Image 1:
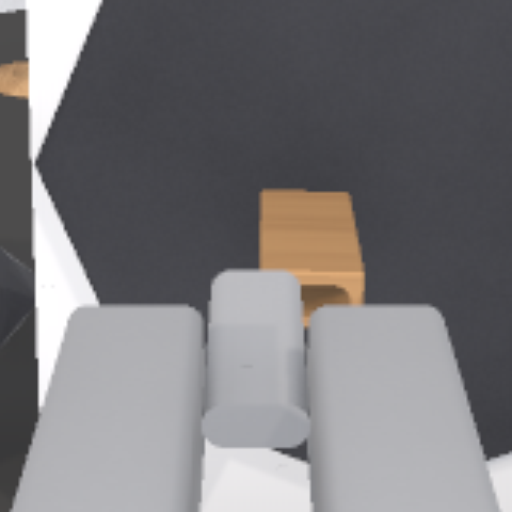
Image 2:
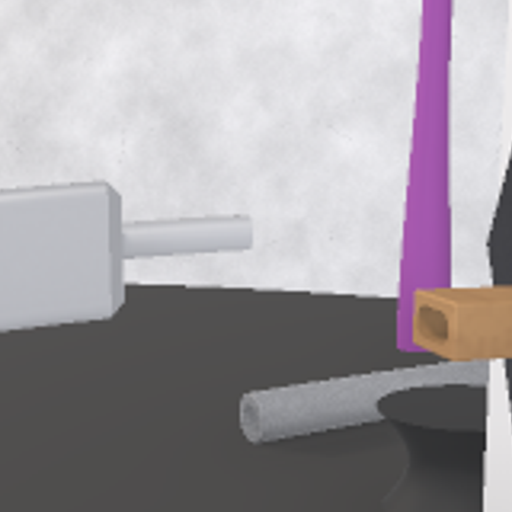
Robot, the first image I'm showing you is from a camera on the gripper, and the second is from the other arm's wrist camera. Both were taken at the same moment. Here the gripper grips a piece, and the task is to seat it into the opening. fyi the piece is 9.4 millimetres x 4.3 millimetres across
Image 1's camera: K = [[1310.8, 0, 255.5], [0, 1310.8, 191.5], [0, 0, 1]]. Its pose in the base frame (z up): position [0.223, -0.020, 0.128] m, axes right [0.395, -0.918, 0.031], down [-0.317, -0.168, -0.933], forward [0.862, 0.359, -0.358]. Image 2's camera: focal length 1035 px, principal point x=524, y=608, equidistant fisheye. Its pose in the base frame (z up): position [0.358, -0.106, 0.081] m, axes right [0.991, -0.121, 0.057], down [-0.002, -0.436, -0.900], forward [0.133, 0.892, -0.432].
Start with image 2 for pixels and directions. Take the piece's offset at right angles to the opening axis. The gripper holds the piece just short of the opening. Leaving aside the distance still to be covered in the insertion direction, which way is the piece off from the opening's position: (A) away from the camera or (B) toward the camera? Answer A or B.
A
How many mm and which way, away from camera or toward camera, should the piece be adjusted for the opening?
5.6 mm toward the camera.
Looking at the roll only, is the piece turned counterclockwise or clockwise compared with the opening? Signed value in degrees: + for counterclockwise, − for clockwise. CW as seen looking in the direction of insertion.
2
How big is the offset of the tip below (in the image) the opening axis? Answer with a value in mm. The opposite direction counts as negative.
-13.5
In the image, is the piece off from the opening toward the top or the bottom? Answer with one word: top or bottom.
top
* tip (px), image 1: x=255, y=288
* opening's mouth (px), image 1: x=312, y=300
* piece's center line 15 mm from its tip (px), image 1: x=255, y=356
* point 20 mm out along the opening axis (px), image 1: x=319, y=379
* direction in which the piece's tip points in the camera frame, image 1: [0.00, -0.36, 0.93]
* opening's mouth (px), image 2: x=432, y=324
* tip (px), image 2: x=243, y=232
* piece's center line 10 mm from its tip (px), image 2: x=166, y=237
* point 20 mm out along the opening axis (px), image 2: x=287, y=335
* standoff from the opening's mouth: 23.6 mm
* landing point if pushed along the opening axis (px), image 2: x=412, y=226
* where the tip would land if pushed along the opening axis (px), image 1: x=255, y=206
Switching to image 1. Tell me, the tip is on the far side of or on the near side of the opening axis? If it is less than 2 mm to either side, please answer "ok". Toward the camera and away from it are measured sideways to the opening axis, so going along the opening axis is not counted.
near side
